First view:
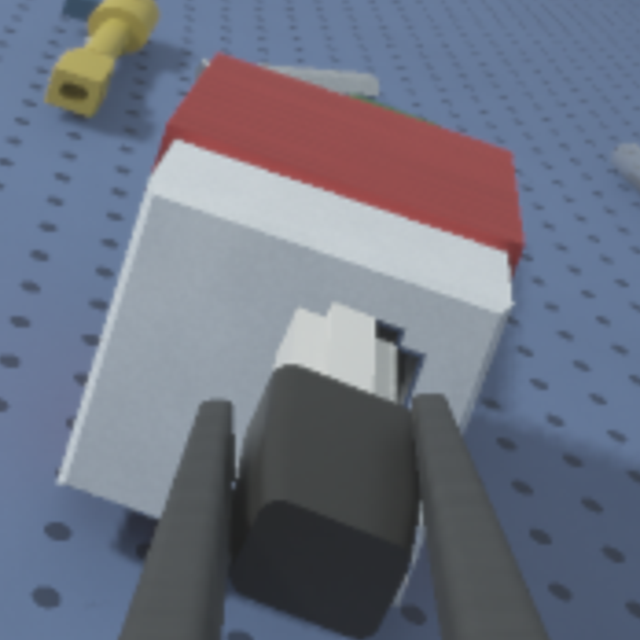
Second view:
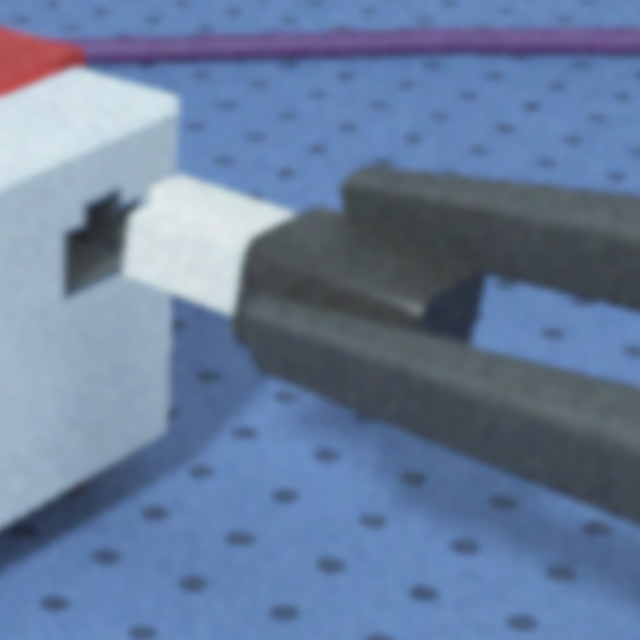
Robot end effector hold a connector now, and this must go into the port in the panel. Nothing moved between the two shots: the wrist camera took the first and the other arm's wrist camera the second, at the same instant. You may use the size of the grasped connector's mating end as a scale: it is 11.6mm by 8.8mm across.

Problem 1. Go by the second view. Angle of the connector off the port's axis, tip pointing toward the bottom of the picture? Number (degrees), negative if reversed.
-1
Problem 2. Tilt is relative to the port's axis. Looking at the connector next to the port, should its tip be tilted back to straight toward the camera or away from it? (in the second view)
Its tip should be tilted back away from the camera.
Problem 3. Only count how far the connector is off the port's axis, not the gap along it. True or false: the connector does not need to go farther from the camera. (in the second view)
False
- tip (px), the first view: (335, 349)
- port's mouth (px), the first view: (363, 365)
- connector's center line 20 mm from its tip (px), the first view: (327, 460)
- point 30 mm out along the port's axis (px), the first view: (344, 509)
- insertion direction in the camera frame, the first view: [0.12, -0.18, 0.98]
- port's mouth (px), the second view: (101, 248)
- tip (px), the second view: (157, 230)
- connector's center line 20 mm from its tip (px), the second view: (314, 286)
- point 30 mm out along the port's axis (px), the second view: (313, 321)
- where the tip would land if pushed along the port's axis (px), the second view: (74, 202)
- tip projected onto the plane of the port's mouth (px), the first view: (344, 302)
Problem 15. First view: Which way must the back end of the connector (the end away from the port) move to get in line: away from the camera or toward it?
Toward it
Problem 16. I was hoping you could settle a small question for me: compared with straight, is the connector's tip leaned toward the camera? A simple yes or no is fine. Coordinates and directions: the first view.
Yes
